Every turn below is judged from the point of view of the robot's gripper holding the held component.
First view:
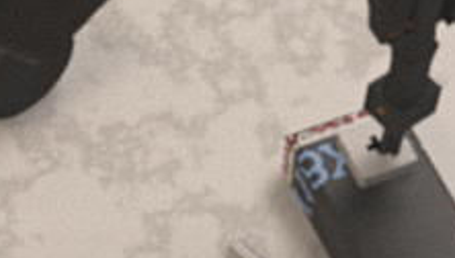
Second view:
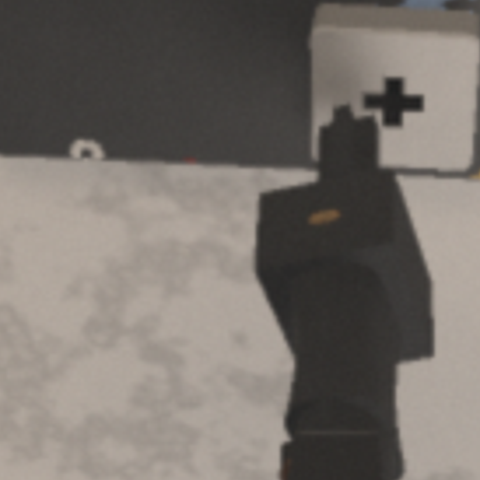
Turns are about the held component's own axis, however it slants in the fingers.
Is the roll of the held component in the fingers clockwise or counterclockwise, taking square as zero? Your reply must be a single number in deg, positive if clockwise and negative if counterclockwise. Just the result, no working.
-15
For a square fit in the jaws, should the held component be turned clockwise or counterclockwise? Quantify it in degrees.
Clockwise, 15 degrees
